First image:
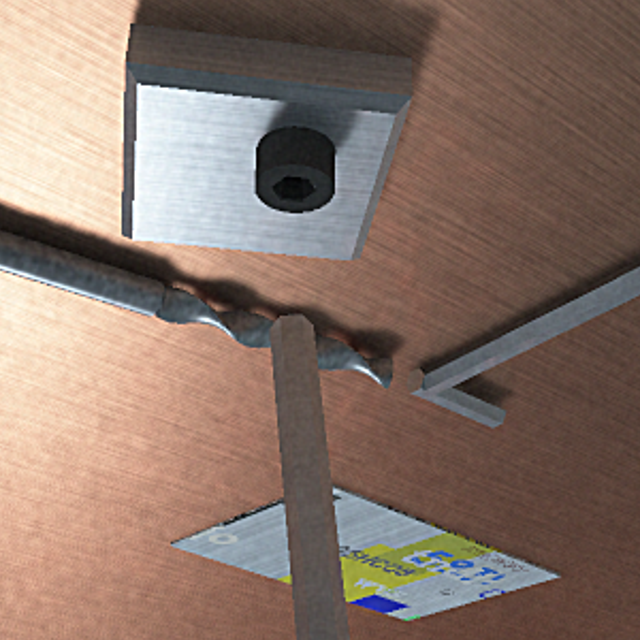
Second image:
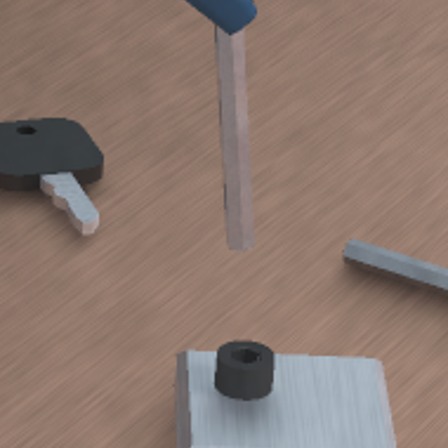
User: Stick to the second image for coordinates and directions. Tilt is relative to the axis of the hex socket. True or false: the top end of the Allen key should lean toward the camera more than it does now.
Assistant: True

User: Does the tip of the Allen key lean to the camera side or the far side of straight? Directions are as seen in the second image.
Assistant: It leans to the camera side, by 5°.

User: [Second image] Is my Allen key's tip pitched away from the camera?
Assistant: No.

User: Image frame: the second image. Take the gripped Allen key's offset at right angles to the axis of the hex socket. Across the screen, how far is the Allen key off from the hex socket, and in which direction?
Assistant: 2.4 mm to the left

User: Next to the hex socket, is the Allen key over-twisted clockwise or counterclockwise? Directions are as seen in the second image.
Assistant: counterclockwise

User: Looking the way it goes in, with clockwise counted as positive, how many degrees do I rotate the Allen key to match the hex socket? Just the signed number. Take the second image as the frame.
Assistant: +9

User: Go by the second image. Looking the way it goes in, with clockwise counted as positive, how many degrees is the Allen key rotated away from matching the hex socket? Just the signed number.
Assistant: -9

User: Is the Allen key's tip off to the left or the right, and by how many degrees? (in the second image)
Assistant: The right, 7°

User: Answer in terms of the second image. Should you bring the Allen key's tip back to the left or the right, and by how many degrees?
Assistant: The left, 7°

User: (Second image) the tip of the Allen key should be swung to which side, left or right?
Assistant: left
